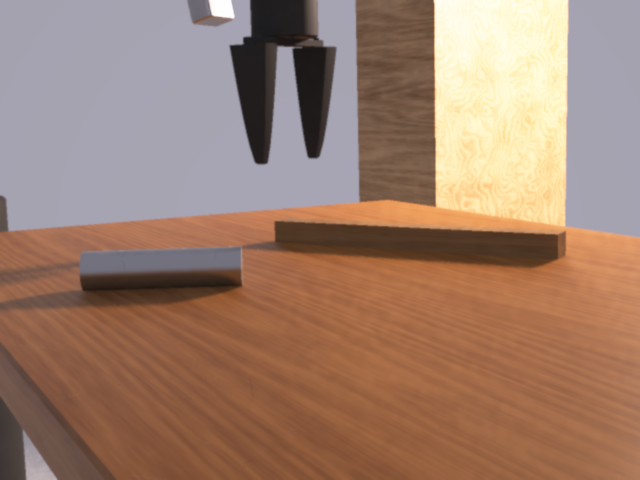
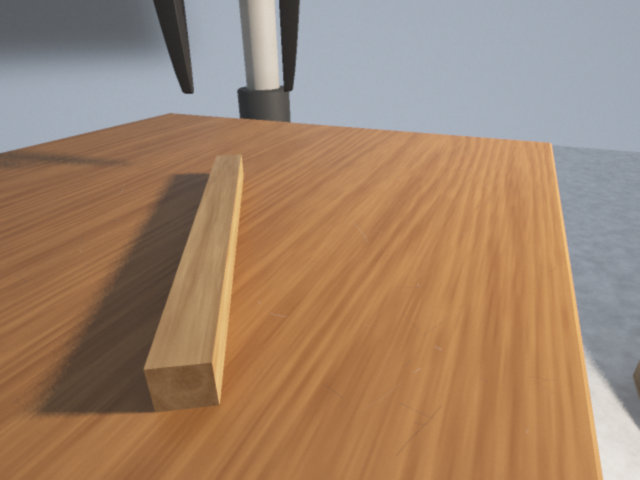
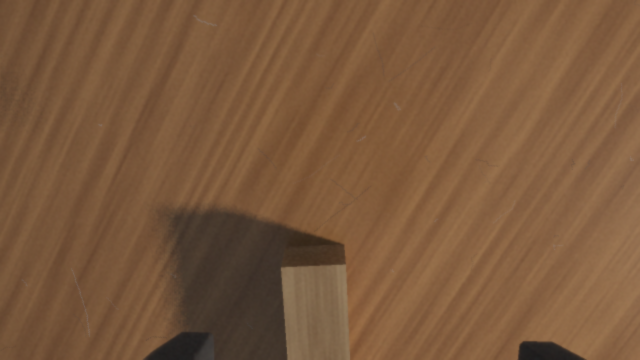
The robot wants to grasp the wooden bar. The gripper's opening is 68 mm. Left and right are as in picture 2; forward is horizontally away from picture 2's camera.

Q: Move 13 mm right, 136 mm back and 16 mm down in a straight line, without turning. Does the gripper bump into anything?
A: No
